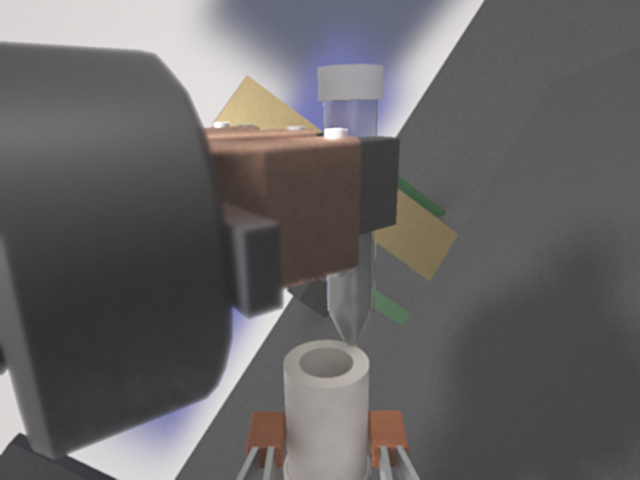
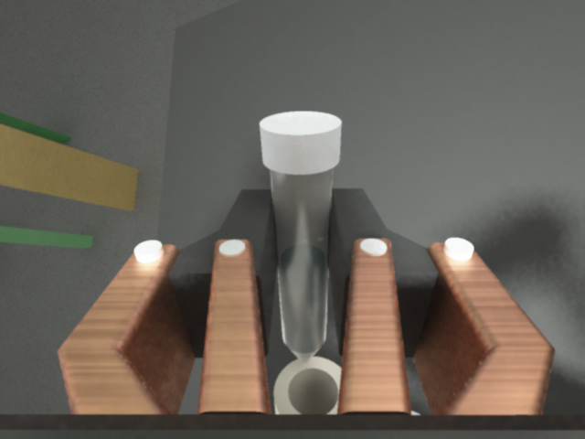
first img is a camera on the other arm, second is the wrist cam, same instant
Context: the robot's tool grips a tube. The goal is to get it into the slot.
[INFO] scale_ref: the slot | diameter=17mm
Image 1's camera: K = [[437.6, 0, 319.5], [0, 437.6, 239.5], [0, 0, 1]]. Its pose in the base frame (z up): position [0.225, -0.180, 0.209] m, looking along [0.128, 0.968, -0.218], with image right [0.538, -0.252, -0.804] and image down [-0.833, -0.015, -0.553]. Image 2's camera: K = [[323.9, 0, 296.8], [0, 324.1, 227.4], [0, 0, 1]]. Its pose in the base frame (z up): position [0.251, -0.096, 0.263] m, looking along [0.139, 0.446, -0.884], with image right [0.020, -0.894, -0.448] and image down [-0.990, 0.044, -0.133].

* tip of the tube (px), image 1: (351, 345)
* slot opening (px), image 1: (326, 361)
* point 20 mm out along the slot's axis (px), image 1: (325, 302)
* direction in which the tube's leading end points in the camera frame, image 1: [0.02, 0.96, 0.29]
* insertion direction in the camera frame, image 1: [0.01, 0.96, 0.29]
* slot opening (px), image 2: (313, 391)
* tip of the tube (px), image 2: (304, 358)
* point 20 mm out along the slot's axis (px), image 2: (313, 354)
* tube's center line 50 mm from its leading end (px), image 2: (302, 250)
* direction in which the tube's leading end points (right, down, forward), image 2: [0.02, 0.83, 0.55]
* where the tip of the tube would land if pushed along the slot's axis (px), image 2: (304, 358)
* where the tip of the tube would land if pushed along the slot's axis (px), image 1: (351, 345)
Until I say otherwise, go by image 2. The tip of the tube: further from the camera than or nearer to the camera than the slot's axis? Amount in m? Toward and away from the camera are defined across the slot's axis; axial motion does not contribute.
further, 0.0123 m
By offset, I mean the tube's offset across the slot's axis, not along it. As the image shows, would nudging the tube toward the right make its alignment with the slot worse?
No
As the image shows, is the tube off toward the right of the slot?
No
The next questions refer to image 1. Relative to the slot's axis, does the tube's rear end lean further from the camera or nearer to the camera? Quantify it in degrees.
0°
